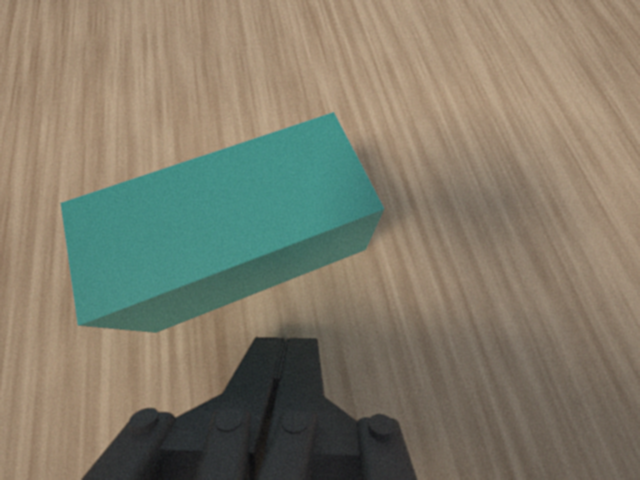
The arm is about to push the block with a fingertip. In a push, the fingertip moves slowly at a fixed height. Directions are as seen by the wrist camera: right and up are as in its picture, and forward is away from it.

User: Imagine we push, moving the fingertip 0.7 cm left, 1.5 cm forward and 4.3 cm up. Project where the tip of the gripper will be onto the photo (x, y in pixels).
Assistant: [271, 209]

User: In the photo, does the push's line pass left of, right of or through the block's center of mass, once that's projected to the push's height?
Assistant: Right of it

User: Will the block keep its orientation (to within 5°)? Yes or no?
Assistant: No

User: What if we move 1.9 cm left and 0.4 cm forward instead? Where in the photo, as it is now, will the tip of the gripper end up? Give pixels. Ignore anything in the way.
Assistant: [223, 351]
